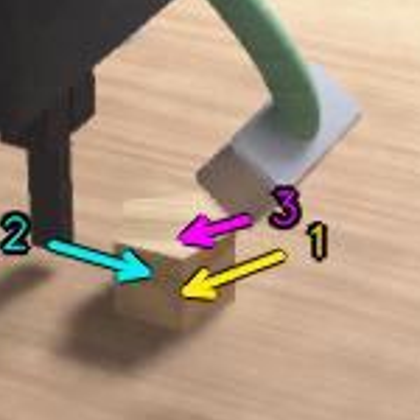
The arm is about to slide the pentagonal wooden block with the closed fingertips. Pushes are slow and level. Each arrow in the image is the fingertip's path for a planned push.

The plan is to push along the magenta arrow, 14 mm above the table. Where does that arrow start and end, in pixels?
From [247, 219] to [185, 237]

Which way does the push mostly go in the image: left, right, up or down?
left

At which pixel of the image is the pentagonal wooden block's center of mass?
[171, 260]

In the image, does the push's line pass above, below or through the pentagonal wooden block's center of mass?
Above it

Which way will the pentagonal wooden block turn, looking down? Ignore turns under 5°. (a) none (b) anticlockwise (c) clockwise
b
